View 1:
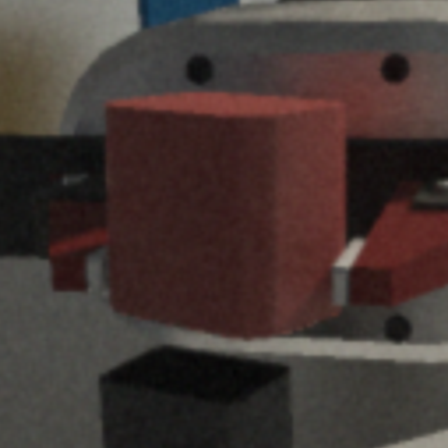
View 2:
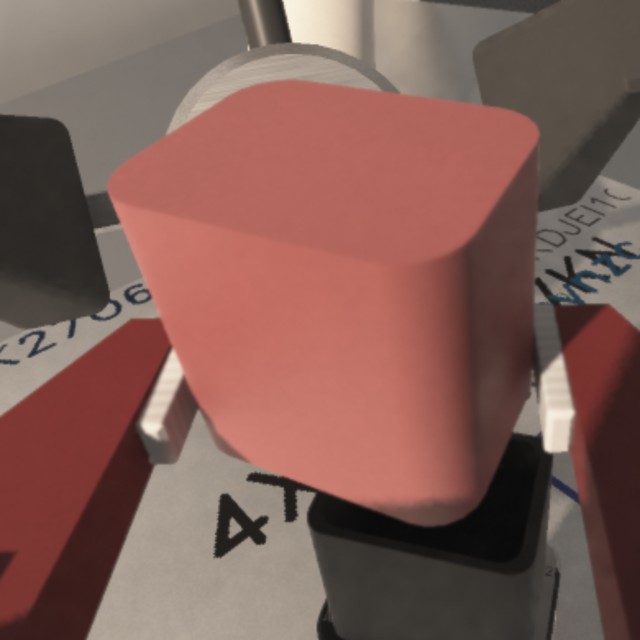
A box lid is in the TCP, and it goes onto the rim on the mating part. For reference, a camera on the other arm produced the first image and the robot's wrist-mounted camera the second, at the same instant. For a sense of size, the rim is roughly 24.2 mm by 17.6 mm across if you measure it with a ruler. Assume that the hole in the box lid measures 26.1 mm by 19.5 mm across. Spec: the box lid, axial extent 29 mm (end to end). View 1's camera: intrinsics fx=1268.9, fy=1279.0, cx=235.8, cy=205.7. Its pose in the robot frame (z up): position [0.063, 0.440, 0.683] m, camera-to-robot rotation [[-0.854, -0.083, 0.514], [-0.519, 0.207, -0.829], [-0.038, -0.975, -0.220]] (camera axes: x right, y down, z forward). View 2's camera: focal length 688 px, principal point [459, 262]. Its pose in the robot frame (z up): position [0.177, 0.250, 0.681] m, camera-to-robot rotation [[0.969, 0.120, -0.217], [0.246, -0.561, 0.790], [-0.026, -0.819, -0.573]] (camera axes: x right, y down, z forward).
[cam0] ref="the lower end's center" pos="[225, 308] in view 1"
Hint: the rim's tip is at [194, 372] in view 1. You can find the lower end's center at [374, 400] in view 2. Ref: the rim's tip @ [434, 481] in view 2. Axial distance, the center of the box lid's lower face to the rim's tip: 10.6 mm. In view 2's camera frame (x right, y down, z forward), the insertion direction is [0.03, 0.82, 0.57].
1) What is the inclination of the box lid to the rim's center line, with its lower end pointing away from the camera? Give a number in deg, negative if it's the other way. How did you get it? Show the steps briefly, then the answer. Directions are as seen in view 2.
If it were straight, the box lid would be seen about 44° from end-on
It's seen about 42° from end-on
Its top leans 44 - 42 = 2° towards the camera, so its lower end points away from the camera
Answer: +2
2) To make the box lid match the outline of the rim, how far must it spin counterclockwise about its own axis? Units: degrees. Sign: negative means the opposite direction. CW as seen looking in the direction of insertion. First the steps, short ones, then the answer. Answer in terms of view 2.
Across its lower end, its midline runs from [257, 363] to [509, 441]
Matched to the rim, that would run from [246, 378] to [515, 424]
So it's rolled about 9° clockwise
Answer: +9
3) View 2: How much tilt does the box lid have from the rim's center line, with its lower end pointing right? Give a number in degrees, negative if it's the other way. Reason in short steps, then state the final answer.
Lower end at [374, 400]
20 mm back along its center line: [346, 243]
If it were straight, that would be at [352, 236]
The difference has a component of 5.8 px left
At about 11.82 px/mm, that's 5.8 / 11.82 = 0.5 mm
Its top leans asin(0.5 / 20) = 1° that way, so its lower end points right
Answer: +1
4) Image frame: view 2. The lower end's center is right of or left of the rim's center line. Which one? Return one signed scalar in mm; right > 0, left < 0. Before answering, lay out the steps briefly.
Lower end at [374, 400], rim at [434, 481]
Gap along the axis ≈ 10.6 mm
Pushed straight on, it lands at [384, 467]
Its miss has a component of 48.9 px left
Scale that way ≈ 9.12 px/mm
Offset = 48.9 / 9.12 = 5.4 mm
Answer: -5.4
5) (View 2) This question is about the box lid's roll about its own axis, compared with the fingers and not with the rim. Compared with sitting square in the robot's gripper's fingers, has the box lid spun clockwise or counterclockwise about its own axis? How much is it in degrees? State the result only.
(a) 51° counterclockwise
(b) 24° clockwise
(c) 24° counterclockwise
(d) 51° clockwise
b
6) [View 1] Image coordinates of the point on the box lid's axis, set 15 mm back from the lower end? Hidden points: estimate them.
[224, 202]
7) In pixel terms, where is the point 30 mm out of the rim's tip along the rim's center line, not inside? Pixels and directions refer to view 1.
[185, 168]
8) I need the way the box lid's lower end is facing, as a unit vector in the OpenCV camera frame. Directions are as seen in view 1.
[0.01, 0.98, 0.18]
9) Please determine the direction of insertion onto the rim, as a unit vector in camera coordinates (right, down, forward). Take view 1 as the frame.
[0.04, 0.97, 0.22]
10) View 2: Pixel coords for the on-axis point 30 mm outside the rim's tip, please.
[417, 254]
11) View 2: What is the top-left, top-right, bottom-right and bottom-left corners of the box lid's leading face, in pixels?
[313, 300], [544, 361], [463, 544], [188, 442]
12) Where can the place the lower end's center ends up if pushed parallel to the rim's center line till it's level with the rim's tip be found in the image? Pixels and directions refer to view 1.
[228, 380]
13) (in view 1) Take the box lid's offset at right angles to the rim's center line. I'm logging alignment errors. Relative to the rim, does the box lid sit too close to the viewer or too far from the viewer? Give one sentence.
It sits too close to the viewer.
